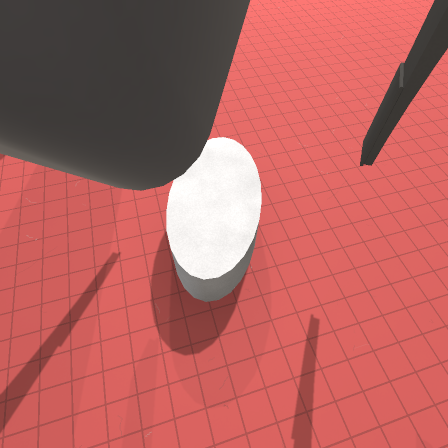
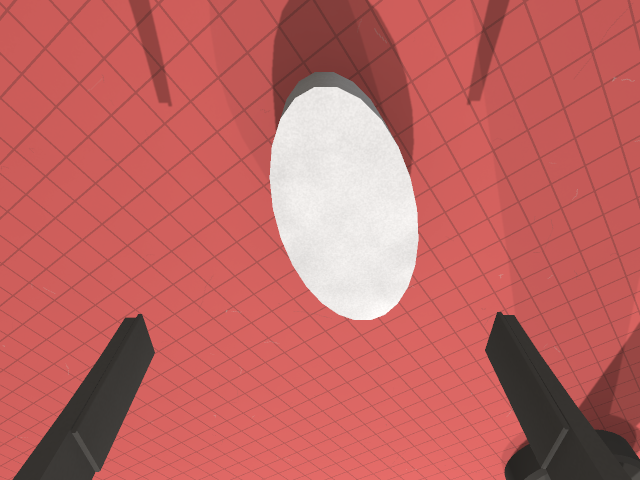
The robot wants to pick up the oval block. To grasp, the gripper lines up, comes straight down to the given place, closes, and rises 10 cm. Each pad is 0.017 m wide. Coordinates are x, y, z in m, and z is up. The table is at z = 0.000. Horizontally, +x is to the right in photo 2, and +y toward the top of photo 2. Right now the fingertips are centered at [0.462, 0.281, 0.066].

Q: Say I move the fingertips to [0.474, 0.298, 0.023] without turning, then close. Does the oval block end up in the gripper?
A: Yes

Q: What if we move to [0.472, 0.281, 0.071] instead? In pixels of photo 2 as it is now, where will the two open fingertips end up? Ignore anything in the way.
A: [175, 345] and [528, 343]
